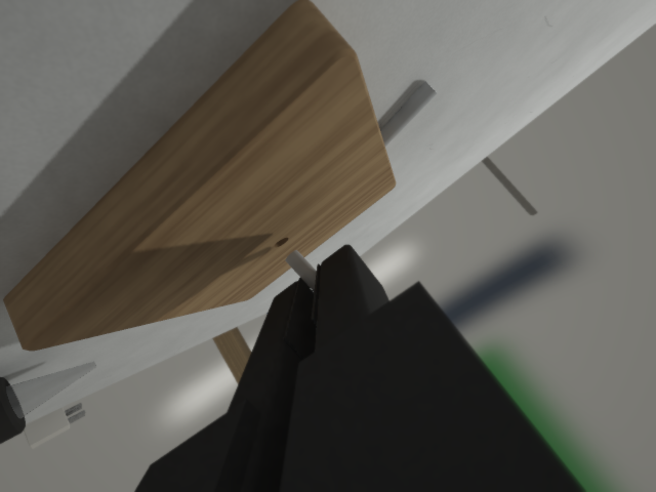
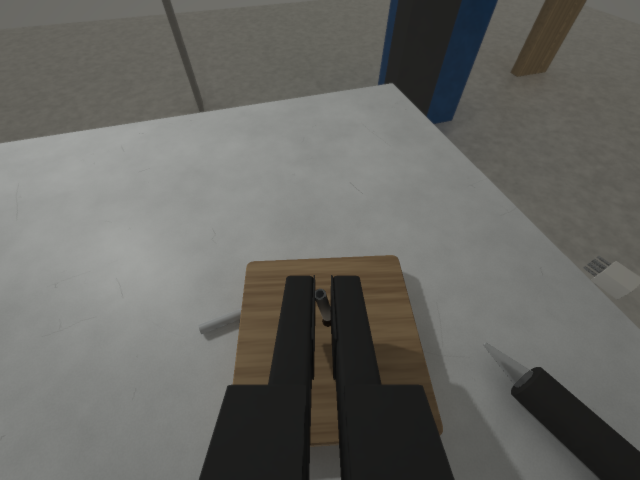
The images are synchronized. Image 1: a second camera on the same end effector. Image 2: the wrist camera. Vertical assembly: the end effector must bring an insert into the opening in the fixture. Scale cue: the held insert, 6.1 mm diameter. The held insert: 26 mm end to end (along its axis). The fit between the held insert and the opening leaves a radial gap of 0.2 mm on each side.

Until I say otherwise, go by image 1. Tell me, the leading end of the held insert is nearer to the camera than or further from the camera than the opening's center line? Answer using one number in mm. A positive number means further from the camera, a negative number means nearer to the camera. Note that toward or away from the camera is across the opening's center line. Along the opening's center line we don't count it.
0.6
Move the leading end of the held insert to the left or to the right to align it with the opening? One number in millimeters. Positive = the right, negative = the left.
-0.5
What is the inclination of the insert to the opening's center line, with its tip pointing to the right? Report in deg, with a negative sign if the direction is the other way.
-9
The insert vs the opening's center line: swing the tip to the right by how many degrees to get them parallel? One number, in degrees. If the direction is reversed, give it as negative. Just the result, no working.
9
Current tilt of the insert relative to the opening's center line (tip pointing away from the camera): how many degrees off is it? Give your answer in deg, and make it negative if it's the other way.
3
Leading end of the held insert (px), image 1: (291, 255)
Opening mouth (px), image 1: (281, 242)
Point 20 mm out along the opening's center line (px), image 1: (309, 285)
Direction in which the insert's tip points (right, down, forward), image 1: [-0.68, -0.69, 0.23]
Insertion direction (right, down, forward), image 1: [-0.56, -0.80, 0.21]
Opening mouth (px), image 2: (327, 321)
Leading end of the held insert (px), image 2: (327, 315)
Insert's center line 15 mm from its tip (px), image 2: (323, 304)
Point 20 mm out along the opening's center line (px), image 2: (328, 306)
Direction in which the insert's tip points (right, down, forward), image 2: [0.16, 0.60, 0.78]
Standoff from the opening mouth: 6.4 mm
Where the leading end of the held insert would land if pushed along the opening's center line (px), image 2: (327, 320)
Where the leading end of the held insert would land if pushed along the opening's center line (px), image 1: (282, 242)
